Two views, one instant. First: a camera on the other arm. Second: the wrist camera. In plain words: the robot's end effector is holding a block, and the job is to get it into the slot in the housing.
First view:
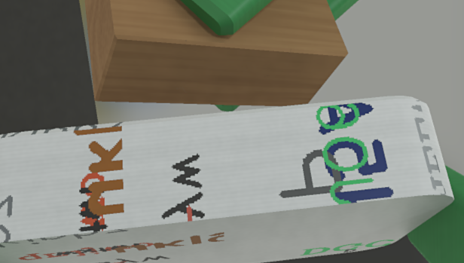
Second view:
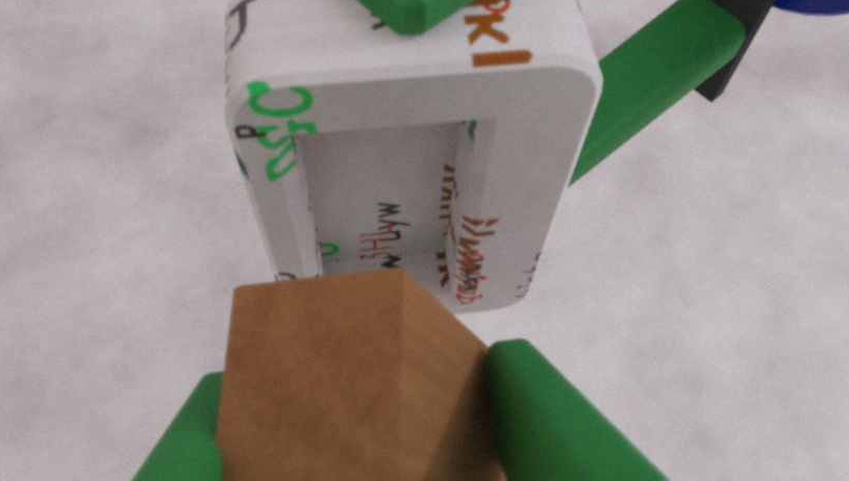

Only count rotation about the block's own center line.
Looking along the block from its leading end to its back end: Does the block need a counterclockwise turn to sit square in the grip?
yes
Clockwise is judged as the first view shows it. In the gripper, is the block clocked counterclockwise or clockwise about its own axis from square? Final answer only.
clockwise
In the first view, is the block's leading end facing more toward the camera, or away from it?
toward
